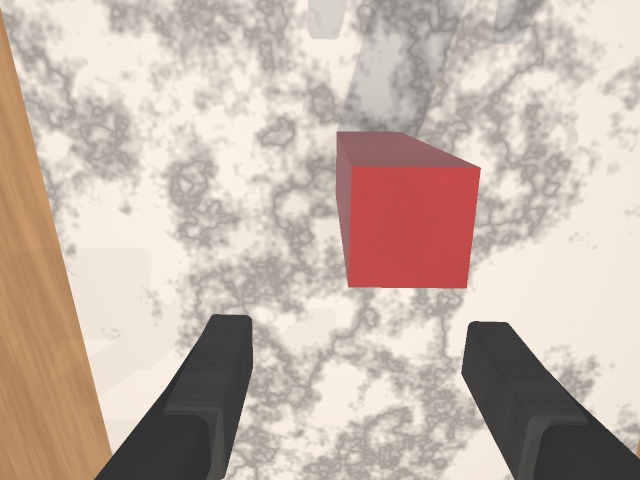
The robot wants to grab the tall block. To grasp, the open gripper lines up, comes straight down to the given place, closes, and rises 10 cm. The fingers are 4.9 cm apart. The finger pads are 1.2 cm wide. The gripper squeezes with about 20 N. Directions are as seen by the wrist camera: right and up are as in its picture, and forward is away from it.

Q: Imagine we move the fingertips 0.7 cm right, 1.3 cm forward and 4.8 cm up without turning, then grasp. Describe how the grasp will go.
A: It's held firmly, and lifts cleanly.

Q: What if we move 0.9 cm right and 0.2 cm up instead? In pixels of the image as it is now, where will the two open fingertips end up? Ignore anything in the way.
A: [290, 336] and [501, 342]

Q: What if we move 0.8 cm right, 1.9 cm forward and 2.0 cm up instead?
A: [291, 254] and [469, 259]

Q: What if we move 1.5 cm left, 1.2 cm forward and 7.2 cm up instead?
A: [203, 54] and [392, 59]
